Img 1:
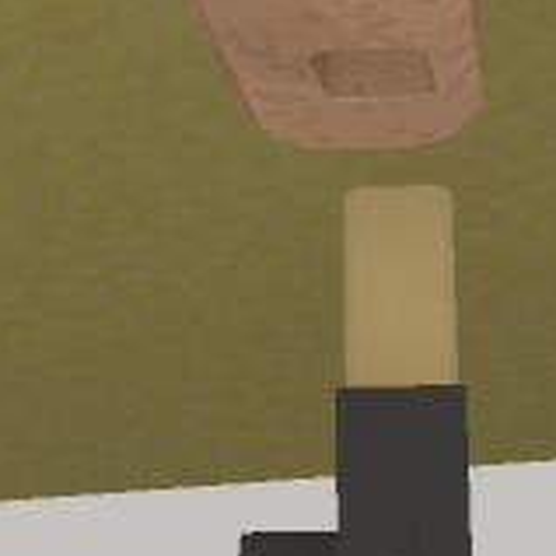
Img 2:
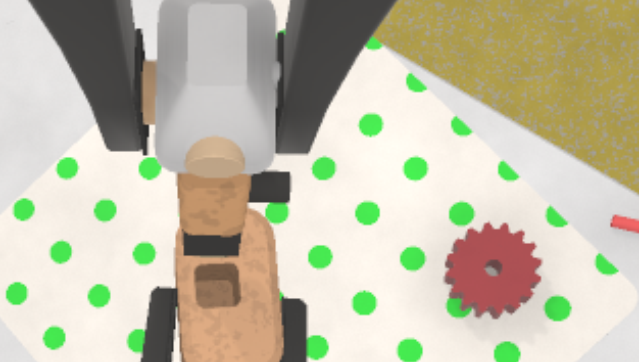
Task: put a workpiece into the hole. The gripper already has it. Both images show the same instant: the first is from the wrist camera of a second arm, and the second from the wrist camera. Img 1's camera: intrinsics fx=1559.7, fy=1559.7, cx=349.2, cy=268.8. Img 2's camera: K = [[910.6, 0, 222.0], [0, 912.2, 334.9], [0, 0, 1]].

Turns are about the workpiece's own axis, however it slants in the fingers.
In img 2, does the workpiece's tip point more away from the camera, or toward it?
away

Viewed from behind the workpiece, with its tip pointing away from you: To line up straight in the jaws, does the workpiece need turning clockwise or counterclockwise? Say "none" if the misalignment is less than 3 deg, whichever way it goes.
none
